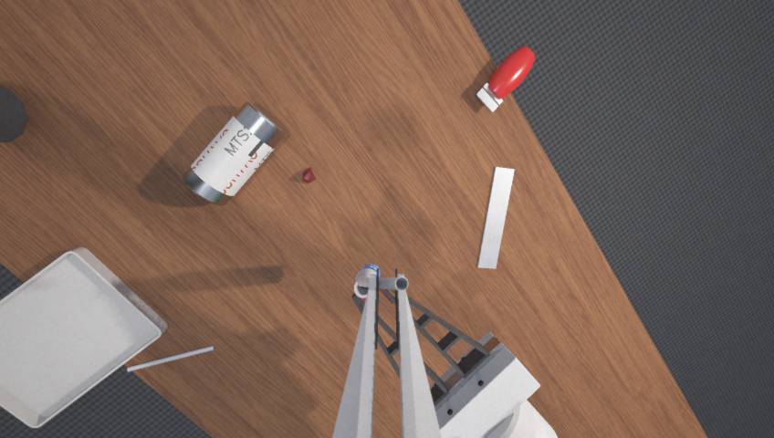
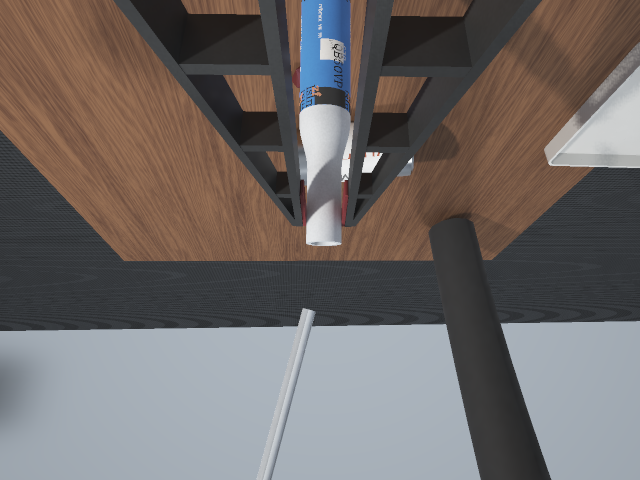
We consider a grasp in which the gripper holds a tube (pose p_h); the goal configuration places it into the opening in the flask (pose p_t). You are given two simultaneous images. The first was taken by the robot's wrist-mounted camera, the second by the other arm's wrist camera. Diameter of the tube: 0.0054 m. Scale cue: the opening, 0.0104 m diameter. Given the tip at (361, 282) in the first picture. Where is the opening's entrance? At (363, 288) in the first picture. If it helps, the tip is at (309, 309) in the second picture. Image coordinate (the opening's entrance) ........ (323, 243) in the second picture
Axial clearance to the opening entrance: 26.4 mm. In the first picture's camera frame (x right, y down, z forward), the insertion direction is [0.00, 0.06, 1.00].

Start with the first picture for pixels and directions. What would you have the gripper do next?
Swing the tube's tail end 12.9° left and 6.8° down in the image, pivoting on its tip. Move the tube 8 mm down in the image. Then slide it straight in.
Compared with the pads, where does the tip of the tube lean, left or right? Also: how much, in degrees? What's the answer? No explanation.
left, 12.9°
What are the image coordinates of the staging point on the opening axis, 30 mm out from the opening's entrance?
(360, 295)
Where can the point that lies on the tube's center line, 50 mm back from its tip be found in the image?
(374, 282)
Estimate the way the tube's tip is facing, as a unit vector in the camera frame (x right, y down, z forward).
[-0.22, 0.18, 0.96]
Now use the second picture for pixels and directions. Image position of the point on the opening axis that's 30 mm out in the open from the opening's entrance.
(323, 319)
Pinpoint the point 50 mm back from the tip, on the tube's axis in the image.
(274, 438)
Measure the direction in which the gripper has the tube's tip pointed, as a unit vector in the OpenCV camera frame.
[0.25, -0.94, 0.21]
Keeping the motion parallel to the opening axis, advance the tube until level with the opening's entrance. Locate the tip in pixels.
(310, 245)
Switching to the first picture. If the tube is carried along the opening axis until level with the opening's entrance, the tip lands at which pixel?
(363, 278)
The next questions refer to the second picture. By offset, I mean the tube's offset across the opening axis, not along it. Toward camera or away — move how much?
6 mm toward the camera.
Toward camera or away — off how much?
6 mm away from the camera.
